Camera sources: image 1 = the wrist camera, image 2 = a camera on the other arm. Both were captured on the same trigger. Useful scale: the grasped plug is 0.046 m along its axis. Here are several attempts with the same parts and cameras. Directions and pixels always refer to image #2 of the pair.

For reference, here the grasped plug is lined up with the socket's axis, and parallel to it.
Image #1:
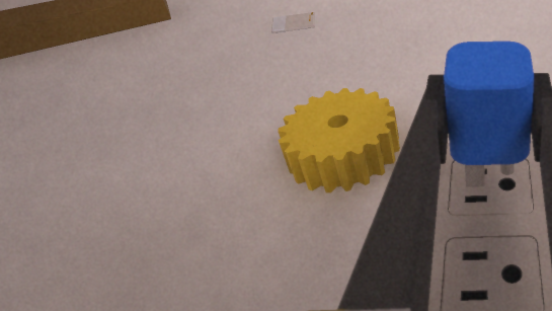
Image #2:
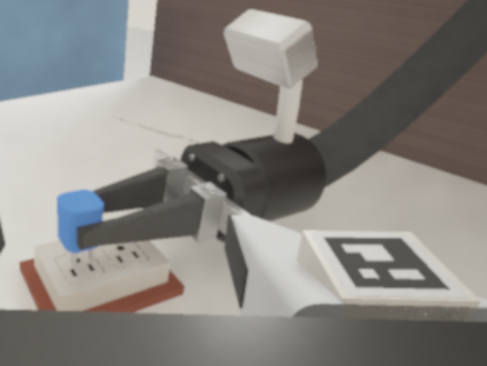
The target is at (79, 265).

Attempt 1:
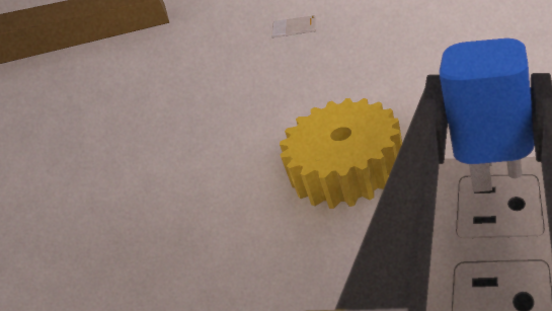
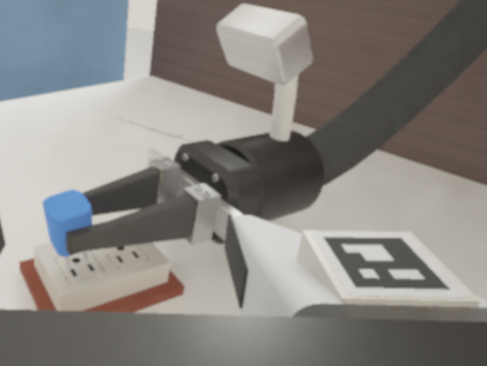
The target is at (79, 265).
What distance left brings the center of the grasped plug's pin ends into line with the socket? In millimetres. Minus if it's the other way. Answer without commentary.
-3.5
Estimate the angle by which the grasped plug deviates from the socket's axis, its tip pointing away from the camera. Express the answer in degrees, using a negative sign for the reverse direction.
8
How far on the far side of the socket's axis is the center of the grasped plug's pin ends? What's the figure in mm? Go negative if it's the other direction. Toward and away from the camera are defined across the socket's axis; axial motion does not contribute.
-1.9

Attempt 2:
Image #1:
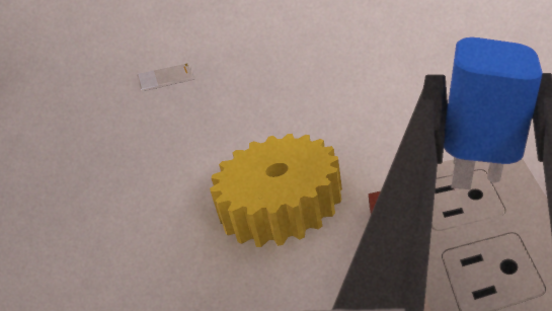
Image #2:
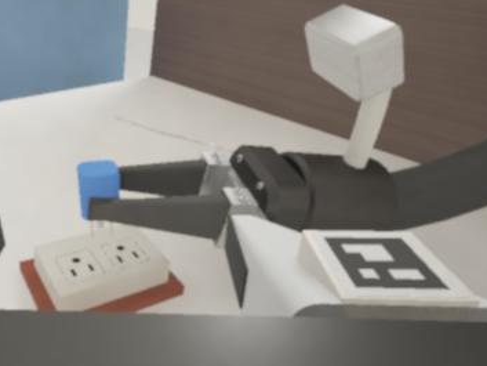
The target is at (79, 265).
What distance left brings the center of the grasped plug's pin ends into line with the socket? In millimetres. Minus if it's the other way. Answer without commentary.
14.1
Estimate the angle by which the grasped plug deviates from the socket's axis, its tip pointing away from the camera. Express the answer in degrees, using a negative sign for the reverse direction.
-5
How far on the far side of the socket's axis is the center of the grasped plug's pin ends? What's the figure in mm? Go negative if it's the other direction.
6.2

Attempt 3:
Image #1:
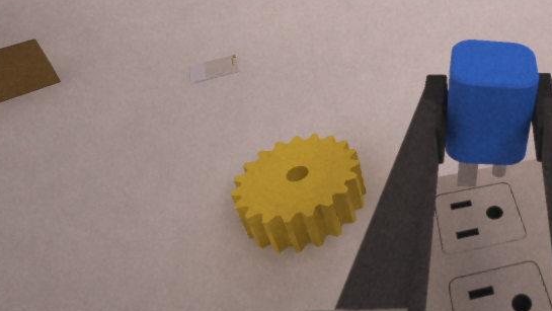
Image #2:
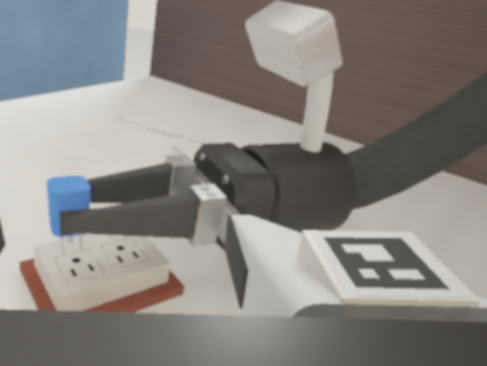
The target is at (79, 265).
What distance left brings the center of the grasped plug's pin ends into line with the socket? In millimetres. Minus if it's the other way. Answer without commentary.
-5.7
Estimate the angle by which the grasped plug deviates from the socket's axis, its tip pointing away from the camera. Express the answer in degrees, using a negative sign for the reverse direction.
-6

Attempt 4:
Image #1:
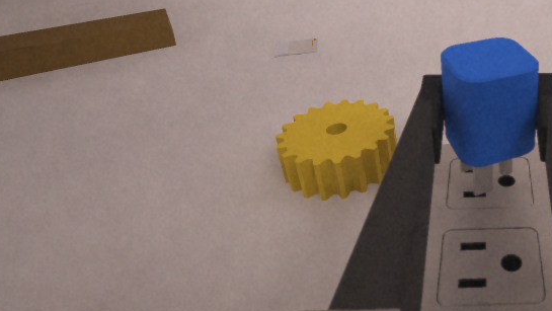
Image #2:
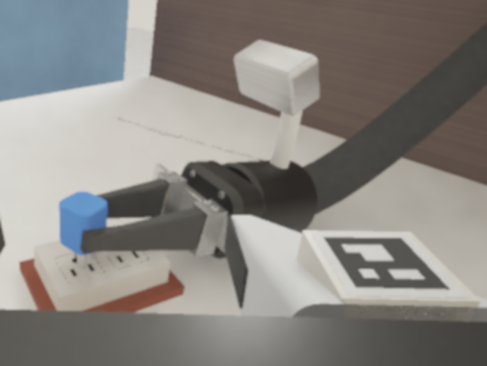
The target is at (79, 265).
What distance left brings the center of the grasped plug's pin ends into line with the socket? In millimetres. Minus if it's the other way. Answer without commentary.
2.1
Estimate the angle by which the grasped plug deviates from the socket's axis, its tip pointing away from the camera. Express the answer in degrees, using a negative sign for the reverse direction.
0
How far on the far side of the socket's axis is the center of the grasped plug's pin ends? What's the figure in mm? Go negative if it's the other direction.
1.1

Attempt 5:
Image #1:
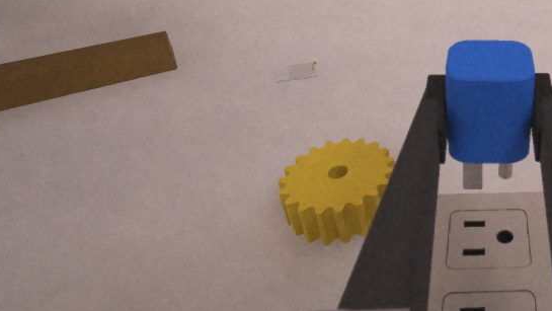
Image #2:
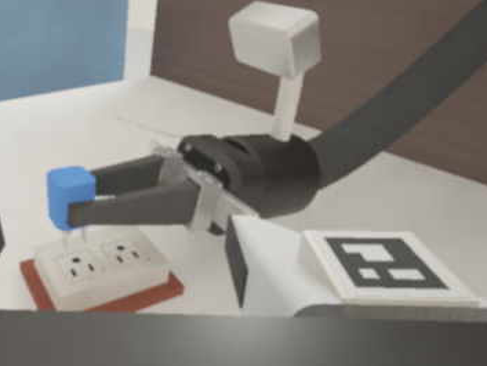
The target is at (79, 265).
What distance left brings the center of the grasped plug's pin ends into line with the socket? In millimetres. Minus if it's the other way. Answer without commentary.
-5.2
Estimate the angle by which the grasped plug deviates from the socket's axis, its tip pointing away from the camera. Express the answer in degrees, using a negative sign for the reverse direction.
-1
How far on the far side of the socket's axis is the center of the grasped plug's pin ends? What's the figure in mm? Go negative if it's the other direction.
-1.8
